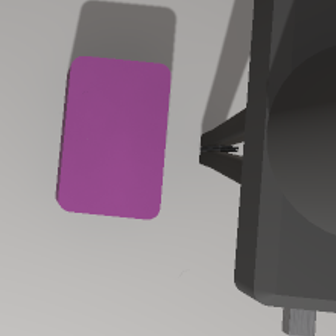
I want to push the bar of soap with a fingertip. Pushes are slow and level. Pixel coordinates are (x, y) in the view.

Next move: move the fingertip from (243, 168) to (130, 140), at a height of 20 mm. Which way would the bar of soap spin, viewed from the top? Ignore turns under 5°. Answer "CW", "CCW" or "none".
none
